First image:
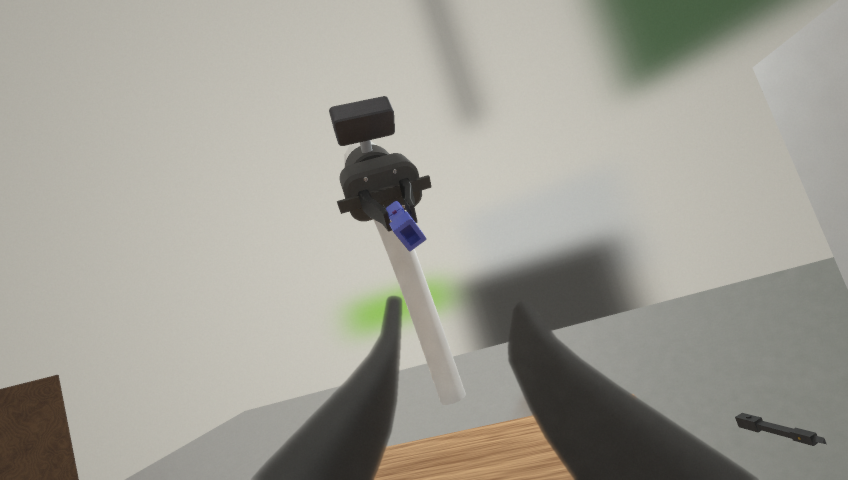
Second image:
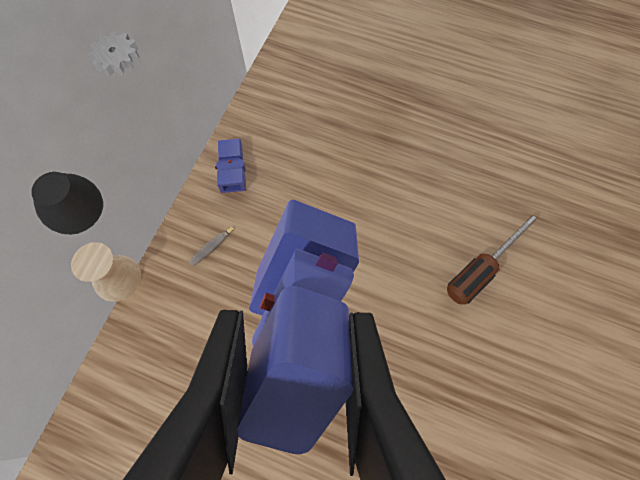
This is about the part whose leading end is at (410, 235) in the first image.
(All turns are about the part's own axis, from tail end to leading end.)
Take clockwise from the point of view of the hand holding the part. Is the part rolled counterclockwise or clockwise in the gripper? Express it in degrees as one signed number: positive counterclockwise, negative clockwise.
-22

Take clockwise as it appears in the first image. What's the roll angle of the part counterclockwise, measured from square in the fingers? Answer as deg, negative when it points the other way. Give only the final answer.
+22
